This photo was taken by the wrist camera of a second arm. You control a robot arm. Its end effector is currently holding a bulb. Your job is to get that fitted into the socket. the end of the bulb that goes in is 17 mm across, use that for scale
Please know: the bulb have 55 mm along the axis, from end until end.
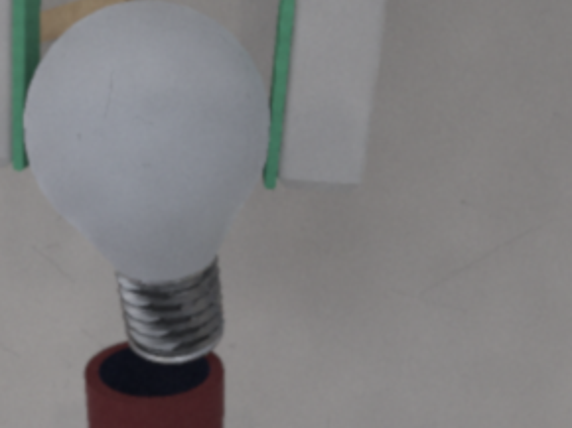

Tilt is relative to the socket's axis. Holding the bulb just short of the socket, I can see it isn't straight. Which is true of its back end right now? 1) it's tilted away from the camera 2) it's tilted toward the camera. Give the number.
2
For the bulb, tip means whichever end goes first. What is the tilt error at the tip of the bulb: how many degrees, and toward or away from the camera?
12.1° away from the camera
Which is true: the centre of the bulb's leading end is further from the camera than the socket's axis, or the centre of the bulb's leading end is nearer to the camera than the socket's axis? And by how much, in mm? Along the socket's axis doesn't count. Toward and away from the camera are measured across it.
6.9 mm further
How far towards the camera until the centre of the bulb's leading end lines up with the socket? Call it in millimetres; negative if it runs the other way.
6.9
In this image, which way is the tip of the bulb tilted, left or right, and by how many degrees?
Right, 5.5 degrees
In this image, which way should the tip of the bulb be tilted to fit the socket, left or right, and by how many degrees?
Left, 5.5 degrees
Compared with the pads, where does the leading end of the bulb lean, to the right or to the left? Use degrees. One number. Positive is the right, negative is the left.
8.5
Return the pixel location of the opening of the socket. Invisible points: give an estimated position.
(154, 368)
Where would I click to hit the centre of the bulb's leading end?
(176, 334)
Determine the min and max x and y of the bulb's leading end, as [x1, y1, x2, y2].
[131, 306, 221, 364]
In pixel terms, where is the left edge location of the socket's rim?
(97, 370)
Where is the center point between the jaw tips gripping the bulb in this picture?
(145, 174)
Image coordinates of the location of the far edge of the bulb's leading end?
(173, 307)
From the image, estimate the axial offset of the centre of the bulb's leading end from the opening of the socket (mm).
2.7
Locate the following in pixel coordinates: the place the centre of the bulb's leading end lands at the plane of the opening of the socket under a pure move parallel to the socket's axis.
(176, 348)
